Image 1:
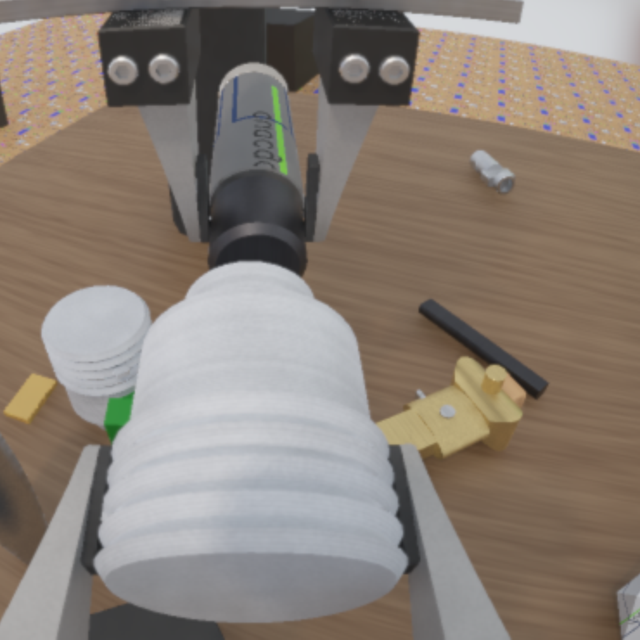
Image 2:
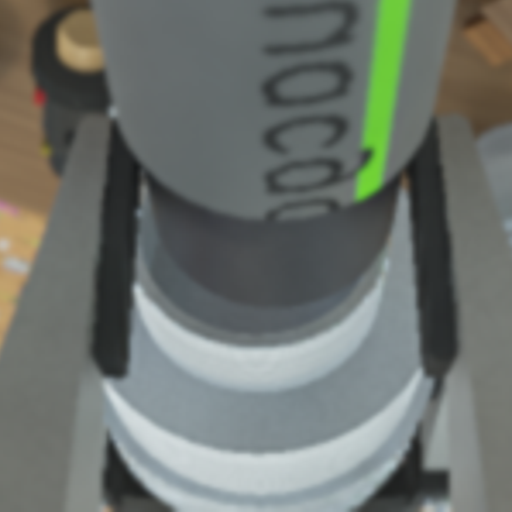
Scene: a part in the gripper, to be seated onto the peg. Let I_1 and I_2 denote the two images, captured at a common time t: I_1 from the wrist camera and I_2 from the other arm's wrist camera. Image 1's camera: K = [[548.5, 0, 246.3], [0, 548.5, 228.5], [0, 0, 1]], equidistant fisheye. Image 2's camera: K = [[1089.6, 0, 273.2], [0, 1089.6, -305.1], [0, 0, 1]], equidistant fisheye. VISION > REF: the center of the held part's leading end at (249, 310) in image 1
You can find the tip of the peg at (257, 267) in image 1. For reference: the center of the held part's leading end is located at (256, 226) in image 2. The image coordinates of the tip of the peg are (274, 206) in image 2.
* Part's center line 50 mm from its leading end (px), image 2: (261, 360)
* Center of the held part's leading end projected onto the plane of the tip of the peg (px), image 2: (255, 180)
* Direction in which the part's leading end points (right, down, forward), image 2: [0.00, -0.80, -0.60]
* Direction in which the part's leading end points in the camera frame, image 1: [0.00, -0.61, 0.79]
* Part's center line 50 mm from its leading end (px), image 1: (250, 508)
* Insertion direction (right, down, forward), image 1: [0.00, -0.61, 0.79]
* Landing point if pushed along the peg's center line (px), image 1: (249, 277)
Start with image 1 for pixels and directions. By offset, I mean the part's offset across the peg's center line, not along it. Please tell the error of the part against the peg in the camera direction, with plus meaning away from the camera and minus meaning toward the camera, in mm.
+3.0 mm
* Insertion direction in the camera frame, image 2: [0.00, -0.80, -0.60]
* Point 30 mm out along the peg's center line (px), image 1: (259, 362)
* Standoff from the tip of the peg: 11.7 mm
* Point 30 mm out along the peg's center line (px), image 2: (274, 306)
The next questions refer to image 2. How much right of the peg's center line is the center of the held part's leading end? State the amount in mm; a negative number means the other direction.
-2.0
